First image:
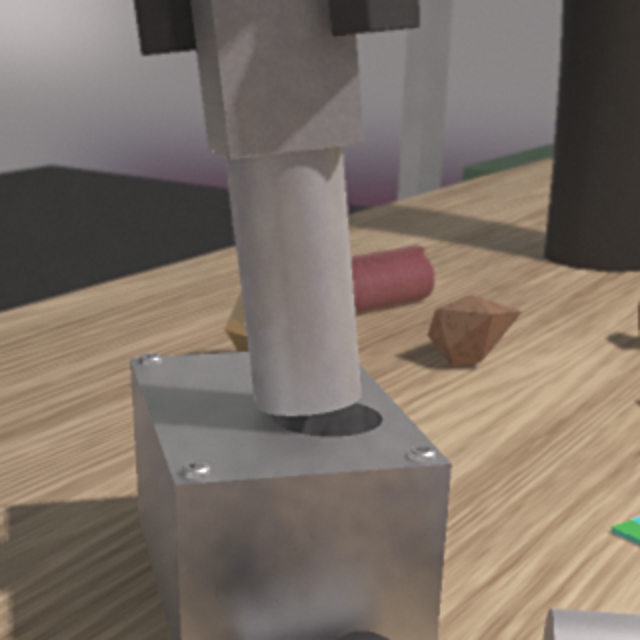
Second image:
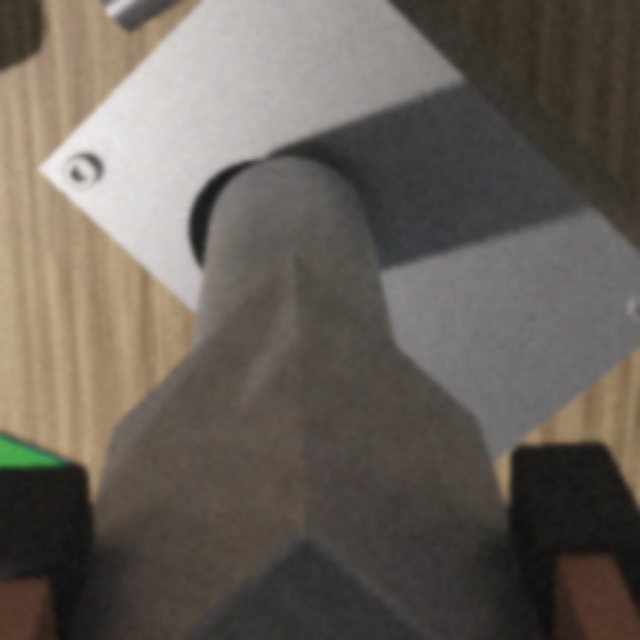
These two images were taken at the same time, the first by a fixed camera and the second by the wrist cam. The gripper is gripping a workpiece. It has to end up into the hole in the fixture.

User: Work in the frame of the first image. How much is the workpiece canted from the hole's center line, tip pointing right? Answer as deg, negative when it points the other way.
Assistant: 7
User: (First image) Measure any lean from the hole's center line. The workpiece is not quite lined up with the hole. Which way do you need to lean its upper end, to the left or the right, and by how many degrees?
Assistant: To the right, 7°
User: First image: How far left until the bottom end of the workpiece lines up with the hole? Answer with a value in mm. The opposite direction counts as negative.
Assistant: -5.2
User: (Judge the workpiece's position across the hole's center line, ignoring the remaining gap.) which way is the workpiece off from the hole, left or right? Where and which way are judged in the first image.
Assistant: left
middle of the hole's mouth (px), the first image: (327, 417)
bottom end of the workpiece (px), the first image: (308, 399)
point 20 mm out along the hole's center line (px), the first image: (329, 341)
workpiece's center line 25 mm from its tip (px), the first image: (298, 300)
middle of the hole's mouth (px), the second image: (266, 233)
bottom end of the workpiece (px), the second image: (289, 232)
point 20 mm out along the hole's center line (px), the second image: (249, 282)
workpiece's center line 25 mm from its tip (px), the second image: (291, 294)
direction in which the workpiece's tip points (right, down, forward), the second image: [-0.02, -0.26, 0.97]
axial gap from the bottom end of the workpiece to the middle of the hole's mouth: 4.6 mm
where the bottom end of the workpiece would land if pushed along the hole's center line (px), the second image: (292, 222)
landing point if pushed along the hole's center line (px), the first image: (307, 416)
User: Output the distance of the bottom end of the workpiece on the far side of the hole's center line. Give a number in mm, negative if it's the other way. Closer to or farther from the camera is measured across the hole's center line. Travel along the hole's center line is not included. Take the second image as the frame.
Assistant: -3.5
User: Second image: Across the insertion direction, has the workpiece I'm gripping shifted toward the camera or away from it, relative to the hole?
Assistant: It has shifted toward the camera.
